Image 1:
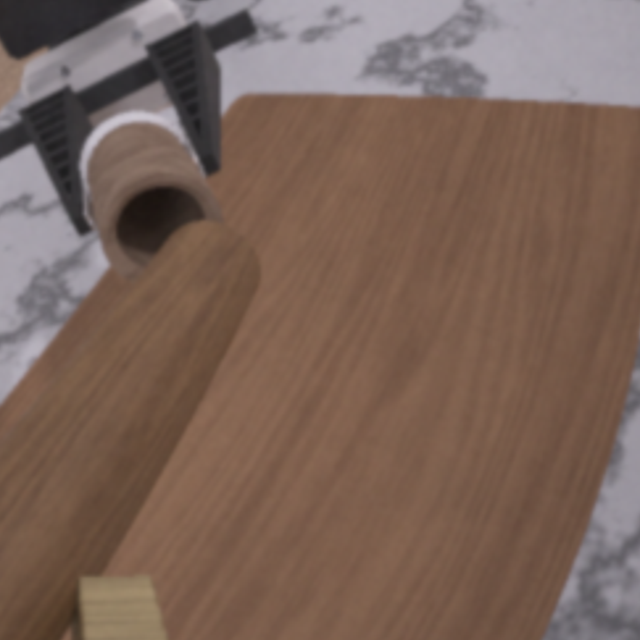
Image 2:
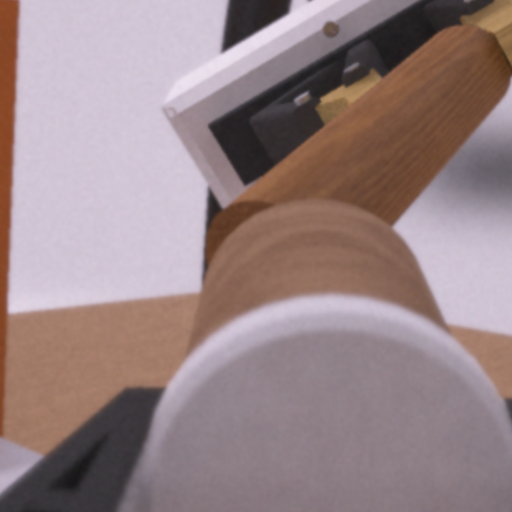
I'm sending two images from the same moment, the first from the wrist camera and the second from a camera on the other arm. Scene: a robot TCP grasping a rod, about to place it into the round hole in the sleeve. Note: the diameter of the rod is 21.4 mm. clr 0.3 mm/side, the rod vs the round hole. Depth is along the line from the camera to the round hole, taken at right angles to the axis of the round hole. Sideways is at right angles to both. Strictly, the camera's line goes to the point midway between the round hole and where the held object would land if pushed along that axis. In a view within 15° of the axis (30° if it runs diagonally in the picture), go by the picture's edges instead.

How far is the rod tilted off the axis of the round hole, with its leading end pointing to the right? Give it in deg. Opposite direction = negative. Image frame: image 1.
27.5

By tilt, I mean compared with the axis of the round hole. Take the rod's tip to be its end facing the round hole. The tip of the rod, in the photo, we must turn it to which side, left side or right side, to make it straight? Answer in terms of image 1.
left
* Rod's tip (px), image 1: [210, 268]
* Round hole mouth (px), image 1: [162, 232]
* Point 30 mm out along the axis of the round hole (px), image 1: [188, 297]
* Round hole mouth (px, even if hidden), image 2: [314, 310]
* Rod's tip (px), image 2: [265, 265]
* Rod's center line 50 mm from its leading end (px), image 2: [387, 146]
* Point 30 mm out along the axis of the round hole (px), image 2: [307, 246]
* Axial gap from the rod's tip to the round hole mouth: 22.4 mm
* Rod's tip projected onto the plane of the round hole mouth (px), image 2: [263, 316]
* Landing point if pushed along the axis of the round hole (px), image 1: [189, 222]

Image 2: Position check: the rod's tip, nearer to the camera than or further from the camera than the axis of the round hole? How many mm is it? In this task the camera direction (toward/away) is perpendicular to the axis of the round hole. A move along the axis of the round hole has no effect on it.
Further, 0.6 mm
